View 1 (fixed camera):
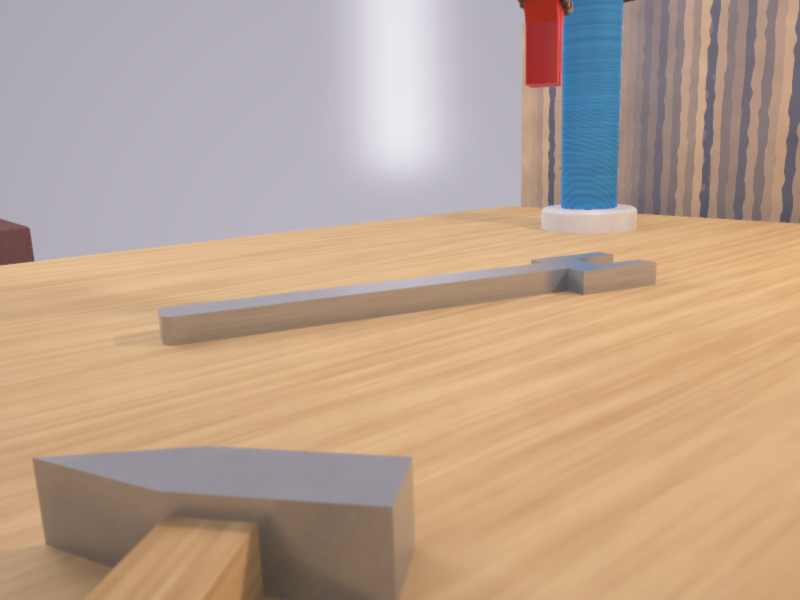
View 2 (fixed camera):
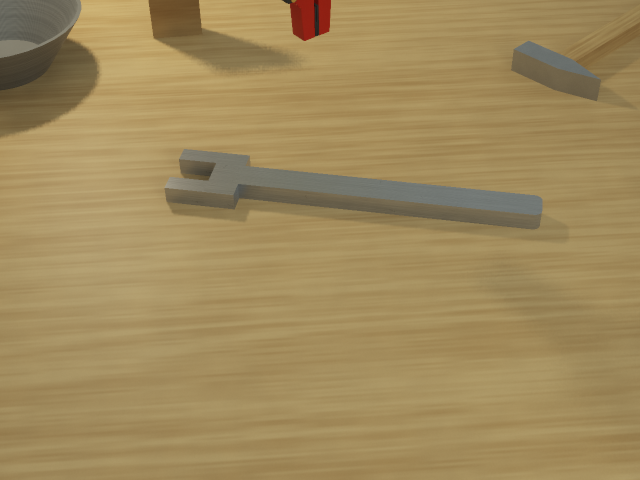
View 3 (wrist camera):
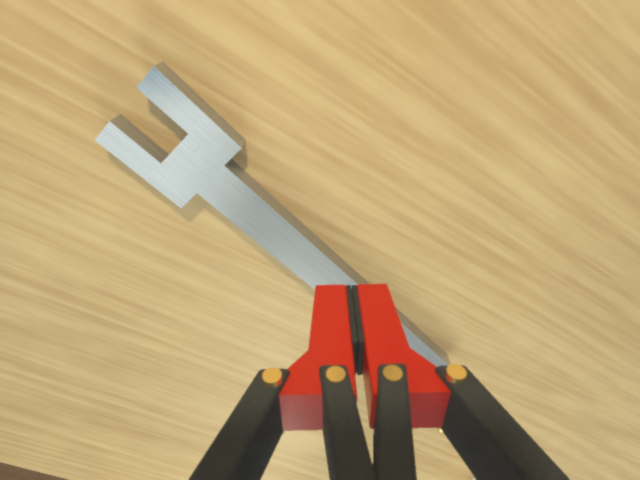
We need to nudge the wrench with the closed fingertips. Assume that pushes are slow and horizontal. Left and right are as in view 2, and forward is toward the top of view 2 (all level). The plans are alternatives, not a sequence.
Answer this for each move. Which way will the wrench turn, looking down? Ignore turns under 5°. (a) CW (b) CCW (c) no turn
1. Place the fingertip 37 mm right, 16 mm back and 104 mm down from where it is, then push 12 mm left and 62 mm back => a
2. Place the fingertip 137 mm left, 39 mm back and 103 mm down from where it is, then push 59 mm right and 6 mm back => c
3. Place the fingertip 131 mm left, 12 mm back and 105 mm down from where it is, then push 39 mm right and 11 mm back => c
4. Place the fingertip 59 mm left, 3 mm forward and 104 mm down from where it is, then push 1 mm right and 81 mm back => b
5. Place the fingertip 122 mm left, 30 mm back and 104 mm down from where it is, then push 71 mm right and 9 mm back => c
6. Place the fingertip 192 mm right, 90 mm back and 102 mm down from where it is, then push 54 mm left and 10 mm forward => c
